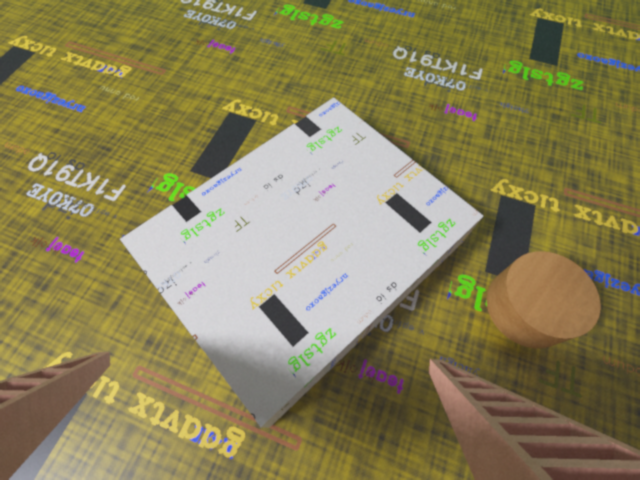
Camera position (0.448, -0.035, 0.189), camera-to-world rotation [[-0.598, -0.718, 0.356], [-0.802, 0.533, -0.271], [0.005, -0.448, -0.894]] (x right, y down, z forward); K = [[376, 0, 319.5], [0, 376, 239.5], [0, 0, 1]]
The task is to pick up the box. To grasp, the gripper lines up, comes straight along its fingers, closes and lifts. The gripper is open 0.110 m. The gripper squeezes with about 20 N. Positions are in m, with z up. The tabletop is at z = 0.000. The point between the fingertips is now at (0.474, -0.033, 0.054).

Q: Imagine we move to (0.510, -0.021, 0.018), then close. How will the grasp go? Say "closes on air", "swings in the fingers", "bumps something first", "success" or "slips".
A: bumps something first

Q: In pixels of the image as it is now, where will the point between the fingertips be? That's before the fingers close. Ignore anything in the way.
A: (212, 326)

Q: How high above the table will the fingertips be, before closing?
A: 0.018 m
